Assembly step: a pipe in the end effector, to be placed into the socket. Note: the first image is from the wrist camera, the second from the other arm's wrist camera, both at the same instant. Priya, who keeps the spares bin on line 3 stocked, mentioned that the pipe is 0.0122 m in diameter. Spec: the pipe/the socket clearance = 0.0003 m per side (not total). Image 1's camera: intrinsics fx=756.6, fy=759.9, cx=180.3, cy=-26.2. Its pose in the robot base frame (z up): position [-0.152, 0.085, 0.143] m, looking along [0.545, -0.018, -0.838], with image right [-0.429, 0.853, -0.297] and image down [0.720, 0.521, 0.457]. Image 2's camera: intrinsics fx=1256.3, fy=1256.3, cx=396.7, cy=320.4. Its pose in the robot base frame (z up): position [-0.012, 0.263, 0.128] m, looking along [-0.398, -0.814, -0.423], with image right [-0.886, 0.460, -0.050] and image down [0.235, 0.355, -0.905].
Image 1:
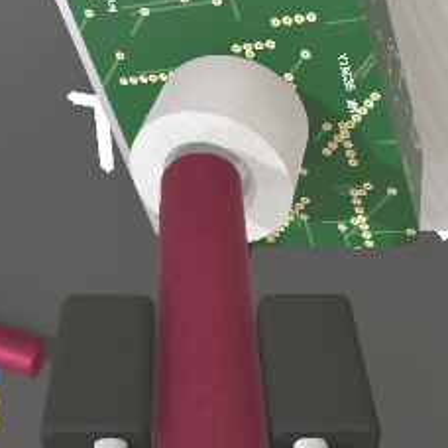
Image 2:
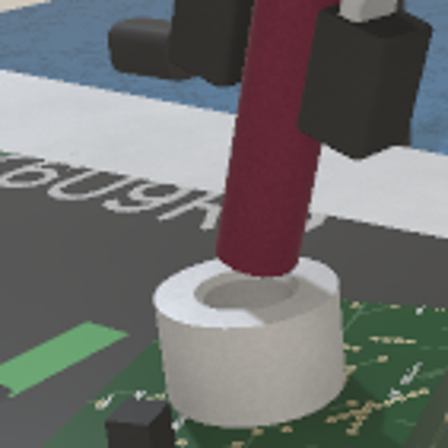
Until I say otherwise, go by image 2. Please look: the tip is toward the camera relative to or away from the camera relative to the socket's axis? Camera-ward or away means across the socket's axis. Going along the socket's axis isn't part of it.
away
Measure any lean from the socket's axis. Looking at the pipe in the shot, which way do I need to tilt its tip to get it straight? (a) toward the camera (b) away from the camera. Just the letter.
a
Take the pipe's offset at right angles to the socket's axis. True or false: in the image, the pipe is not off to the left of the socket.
True
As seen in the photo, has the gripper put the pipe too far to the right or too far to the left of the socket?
It has put it too far to the right.
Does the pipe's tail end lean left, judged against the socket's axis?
no
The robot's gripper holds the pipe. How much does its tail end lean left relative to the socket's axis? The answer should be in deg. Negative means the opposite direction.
-14
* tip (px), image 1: (200, 184)
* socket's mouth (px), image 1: (208, 180)
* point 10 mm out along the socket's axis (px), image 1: (190, 227)
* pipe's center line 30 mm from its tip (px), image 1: (206, 366)
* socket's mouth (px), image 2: (246, 288)
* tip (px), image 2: (257, 254)
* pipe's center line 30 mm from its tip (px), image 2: (291, 63)
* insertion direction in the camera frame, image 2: [0.05, 0.90, 0.42]
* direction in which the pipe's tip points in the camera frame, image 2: [-0.21, 0.81, 0.54]
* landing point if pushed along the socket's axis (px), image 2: (259, 281)
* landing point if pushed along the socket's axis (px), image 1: (208, 165)
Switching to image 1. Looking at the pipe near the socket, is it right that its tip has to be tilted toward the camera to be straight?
Yes
